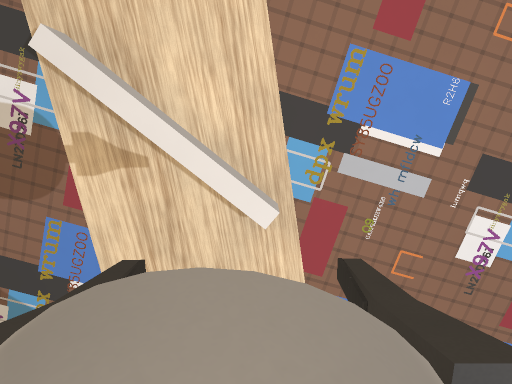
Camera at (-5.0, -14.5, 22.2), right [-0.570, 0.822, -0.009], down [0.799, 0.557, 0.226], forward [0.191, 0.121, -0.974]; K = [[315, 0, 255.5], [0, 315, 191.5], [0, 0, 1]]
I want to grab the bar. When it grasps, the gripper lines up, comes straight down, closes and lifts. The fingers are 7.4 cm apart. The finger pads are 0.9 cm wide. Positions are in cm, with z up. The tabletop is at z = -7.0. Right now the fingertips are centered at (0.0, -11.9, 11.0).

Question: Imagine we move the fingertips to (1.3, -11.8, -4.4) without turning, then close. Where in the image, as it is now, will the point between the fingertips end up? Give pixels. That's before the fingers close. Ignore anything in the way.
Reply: (243, 198)

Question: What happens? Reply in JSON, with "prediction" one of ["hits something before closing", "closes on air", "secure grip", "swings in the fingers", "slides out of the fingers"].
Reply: {"prediction": "swings in the fingers"}
